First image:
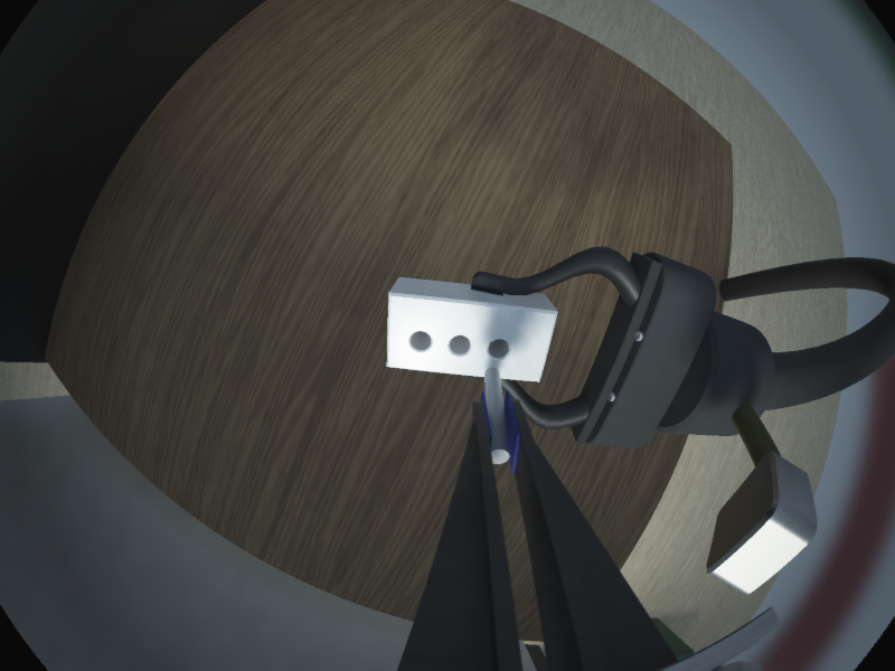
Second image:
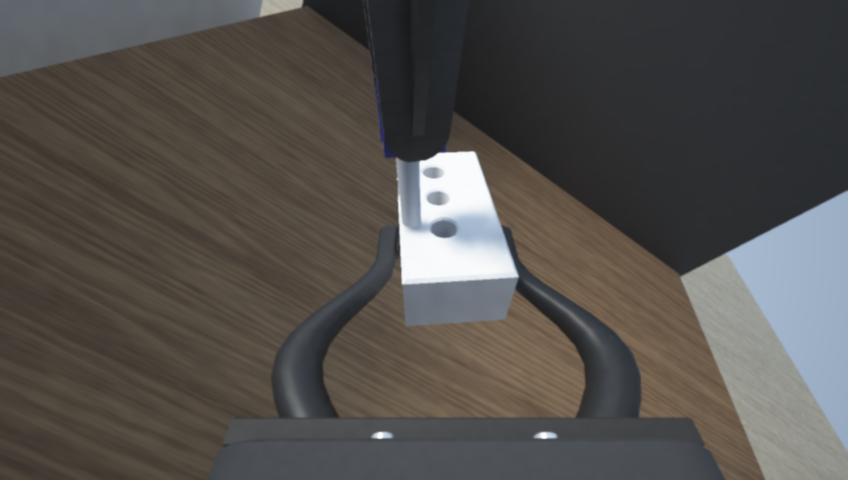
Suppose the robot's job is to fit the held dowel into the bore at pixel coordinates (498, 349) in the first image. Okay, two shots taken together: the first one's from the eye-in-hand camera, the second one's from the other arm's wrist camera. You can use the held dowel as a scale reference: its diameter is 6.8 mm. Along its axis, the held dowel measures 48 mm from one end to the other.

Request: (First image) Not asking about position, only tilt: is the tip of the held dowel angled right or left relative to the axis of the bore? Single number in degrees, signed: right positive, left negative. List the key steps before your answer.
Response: Tip at (492, 374)
30 mm back along its center line: (495, 419)
If it were straight, that would be at (499, 418)
The difference has a component of 3.6 px left
At about 2.83 px/mm, that's 3.6 / 2.83 = 1.3 mm
Its back end leans asin(1.3 / 30) = 2° that way, so its tip points right
Answer: 2
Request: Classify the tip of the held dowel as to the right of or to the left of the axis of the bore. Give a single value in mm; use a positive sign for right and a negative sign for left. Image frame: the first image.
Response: -4.9
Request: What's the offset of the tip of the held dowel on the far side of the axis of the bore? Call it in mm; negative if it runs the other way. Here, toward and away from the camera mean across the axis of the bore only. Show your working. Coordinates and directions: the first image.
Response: The first image: tip at (492, 374), bore at (498, 349)
The second image: tip at (411, 220), bore at (443, 227)
Let g be the gap along the axis, d the offset away from the first image's camera, and s the offset to the right in the first image
s ≈ -4.9 mm
In the first image it looks 9.5 mm out along the axis: 0.48 g + 0.88 d + 0.03 s = 9.5
In the second image it looks 1.5 mm out along the axis: 0.73 g - 0.33 d - 0.6 s = 1.5
Solving: g = 2.4 mm, d = 9.7 mm
Answer: 9.7
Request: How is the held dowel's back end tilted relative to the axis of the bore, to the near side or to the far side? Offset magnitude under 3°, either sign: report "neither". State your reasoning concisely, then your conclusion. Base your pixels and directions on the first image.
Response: Tip at (492, 374)
30 mm back along its center line: (495, 419)
If it were straight, that would be at (499, 418)
The difference has a component of 0.5 px to the far side
At about 2.13 px/mm, that's 0.5 / 2.13 = 0.2 mm
Its back end leans asin(0.2 / 30) = 0° that way
Answer: neither
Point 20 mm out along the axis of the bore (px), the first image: (504, 374)
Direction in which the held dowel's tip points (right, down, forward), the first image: [0.06, -0.42, 0.90]
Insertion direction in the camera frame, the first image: [0.02, -0.41, 0.91]
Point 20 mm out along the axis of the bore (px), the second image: (446, 178)
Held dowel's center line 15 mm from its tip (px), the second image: (409, 183)
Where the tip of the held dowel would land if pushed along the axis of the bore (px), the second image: (411, 226)
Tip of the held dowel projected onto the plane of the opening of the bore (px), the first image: (491, 371)
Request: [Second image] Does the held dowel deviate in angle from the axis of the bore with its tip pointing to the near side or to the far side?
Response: Near side
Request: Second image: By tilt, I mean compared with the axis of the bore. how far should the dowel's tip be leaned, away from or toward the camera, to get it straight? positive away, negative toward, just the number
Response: +2°
